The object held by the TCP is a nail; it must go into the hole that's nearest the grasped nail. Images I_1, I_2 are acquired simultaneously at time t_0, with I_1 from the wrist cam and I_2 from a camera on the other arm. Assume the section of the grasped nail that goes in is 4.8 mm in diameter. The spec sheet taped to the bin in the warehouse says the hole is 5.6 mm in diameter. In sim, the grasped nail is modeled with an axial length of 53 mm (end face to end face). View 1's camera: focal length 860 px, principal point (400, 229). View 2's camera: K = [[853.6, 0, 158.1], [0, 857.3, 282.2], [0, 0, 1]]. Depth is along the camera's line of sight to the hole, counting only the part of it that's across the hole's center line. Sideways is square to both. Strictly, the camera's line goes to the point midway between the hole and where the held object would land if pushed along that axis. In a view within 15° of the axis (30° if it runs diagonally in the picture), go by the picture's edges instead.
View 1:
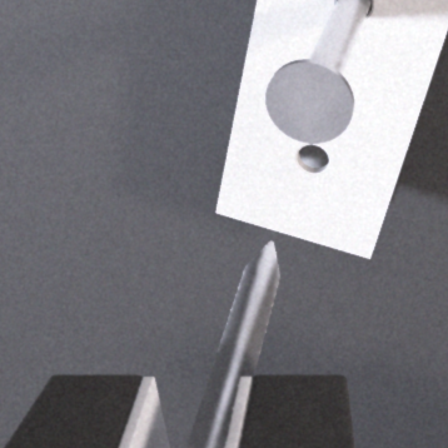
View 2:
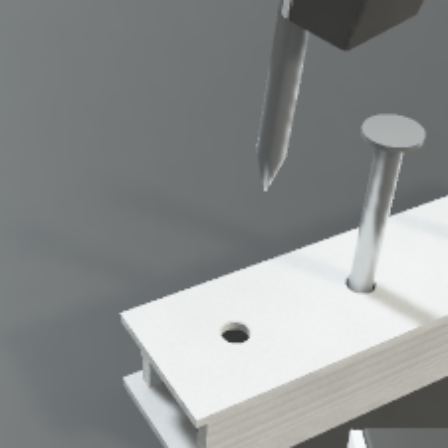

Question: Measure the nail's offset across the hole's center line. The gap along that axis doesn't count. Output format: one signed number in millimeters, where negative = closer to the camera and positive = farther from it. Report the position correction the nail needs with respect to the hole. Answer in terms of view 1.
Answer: 3.8
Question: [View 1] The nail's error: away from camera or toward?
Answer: Toward the camera.
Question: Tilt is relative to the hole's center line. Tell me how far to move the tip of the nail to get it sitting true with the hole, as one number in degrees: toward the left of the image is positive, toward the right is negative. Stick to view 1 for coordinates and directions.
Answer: -3°
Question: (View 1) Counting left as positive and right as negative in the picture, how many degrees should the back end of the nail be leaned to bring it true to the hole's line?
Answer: 3°
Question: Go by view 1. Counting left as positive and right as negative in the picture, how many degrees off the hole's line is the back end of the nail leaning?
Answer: -3°
